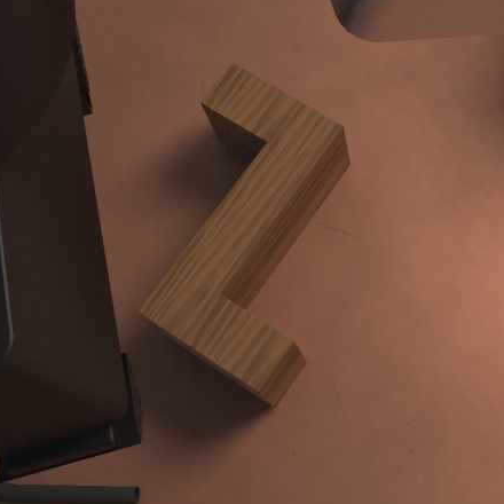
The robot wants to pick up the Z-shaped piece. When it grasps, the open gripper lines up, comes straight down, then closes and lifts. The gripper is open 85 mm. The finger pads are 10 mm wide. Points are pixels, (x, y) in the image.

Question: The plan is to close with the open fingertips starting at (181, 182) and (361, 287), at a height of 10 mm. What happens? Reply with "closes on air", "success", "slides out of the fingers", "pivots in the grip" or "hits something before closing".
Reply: success
